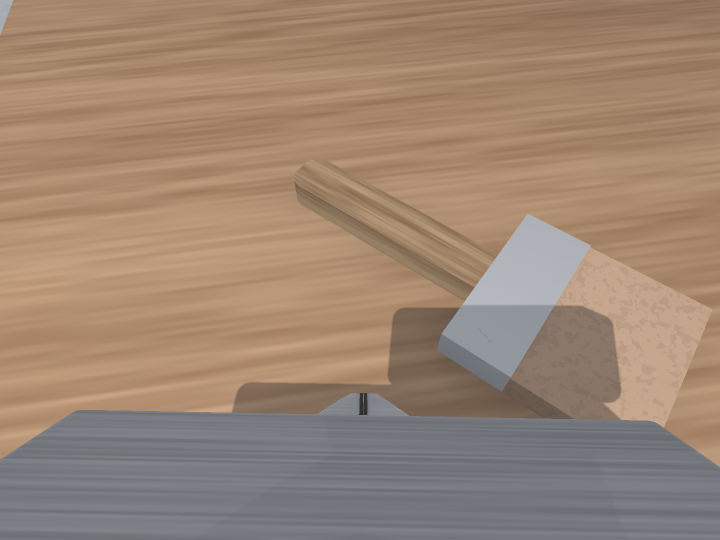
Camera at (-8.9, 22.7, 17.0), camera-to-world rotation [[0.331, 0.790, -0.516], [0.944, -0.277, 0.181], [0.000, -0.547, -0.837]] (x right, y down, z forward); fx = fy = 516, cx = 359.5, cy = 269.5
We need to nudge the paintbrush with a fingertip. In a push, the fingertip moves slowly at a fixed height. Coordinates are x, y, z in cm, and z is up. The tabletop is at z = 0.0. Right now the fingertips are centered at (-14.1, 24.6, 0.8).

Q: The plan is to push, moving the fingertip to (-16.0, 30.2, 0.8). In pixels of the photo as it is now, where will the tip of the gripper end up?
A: (491, 301)

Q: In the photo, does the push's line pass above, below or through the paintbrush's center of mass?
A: Through it

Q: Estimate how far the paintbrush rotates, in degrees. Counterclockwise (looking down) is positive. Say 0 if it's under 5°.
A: 0

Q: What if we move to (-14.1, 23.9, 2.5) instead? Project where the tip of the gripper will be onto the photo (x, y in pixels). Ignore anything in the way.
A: (341, 390)

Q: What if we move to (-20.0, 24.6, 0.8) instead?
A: (312, 258)

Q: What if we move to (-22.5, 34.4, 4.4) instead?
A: (532, 83)
